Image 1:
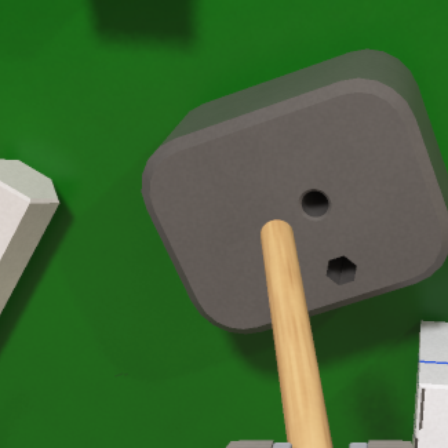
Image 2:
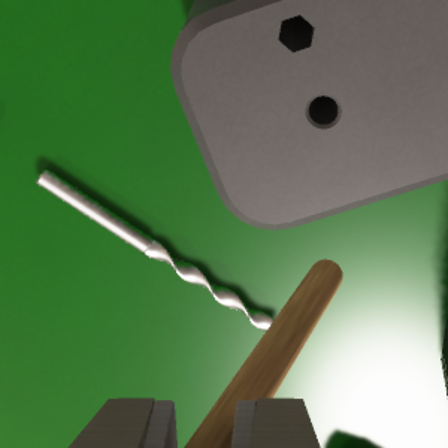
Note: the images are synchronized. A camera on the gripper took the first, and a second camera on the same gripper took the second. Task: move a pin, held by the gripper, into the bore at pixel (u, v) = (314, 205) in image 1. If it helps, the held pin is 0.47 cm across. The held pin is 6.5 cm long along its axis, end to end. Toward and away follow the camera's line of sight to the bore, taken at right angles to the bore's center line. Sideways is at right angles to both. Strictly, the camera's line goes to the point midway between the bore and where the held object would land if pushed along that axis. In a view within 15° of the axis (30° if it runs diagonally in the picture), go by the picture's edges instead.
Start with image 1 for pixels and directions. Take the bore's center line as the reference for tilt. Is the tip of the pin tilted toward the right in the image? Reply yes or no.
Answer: no
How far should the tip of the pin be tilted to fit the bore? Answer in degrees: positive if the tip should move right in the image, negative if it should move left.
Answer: +13°
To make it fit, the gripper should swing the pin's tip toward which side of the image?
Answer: Right
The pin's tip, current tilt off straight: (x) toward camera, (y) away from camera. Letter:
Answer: x
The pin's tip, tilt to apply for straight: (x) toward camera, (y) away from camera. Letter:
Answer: y
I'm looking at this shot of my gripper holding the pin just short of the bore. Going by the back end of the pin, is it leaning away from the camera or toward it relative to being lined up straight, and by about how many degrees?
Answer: Away from the camera, 3°
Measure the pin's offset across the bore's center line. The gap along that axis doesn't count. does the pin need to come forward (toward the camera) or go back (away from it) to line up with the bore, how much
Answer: back, 9.0 mm
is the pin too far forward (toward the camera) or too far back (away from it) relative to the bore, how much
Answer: too far forward, 9.0 mm
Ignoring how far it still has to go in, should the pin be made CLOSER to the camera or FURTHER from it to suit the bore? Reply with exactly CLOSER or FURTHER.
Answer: FURTHER
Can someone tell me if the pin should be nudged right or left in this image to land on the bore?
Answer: It should be nudged right.
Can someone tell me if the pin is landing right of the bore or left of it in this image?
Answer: It's landing left of it.
